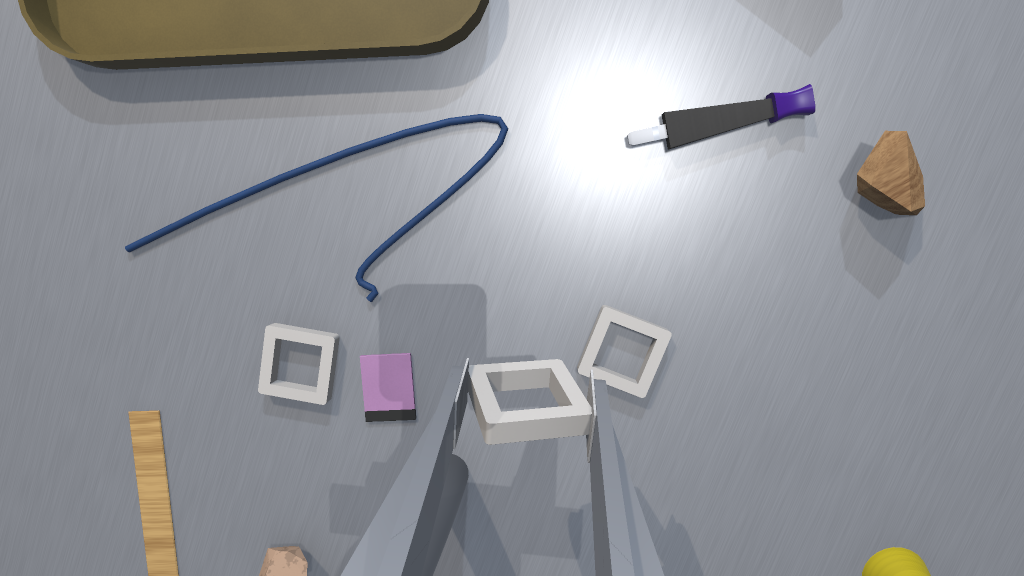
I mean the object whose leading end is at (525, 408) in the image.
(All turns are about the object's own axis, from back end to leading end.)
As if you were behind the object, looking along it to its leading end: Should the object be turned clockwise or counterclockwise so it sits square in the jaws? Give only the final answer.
clockwise
